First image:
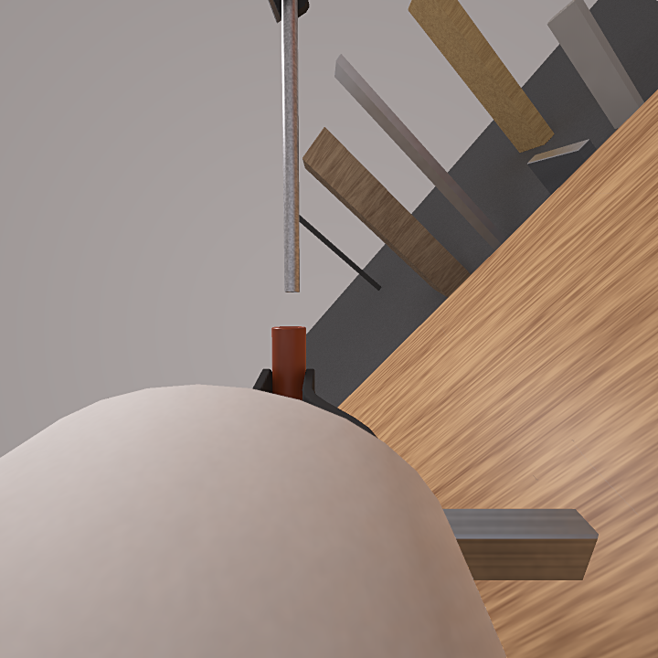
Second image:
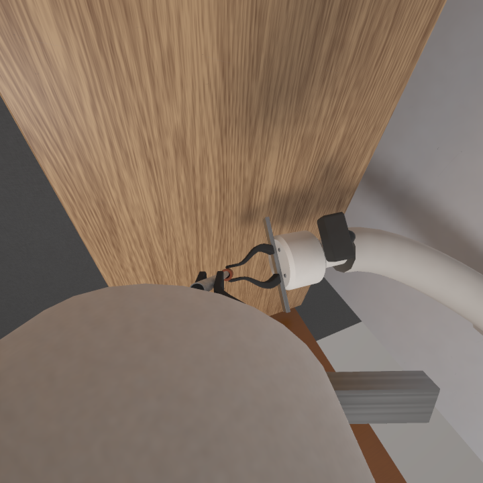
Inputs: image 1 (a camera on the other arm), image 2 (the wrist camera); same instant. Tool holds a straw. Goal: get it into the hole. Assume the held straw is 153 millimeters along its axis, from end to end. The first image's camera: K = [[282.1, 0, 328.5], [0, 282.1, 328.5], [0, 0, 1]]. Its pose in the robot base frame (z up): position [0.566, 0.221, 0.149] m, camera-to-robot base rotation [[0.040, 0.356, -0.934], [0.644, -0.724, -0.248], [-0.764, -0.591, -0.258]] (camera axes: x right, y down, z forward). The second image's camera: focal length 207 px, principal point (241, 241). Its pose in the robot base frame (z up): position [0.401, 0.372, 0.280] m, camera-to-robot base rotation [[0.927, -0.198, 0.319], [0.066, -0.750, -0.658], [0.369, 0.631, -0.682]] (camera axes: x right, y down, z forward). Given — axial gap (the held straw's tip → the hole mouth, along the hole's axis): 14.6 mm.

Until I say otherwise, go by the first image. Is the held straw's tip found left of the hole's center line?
no
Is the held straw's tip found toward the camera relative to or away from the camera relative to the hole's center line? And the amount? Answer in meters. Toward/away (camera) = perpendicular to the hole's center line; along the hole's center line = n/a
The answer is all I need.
toward, 0.0013 m
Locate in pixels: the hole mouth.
(288, 327)
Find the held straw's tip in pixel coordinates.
(292, 292)
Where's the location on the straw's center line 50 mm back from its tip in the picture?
(291, 166)
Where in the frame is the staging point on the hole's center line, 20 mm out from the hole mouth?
(288, 279)
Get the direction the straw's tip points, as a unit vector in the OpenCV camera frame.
[0.00, 1.00, 0.07]
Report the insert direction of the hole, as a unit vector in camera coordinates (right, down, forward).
[0.00, 1.00, 0.07]
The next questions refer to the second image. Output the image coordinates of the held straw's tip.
(226, 273)
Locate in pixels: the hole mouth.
(226, 274)
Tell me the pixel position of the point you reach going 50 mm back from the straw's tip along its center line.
(221, 276)
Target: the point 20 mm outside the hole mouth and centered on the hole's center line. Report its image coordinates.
(224, 275)
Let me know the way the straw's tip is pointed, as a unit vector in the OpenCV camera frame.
[0.00, 0.11, 0.99]
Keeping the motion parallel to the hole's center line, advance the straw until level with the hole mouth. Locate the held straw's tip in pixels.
(226, 273)
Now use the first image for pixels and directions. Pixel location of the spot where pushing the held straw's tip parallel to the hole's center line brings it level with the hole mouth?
(292, 327)
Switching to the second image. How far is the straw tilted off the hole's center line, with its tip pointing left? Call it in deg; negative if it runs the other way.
0
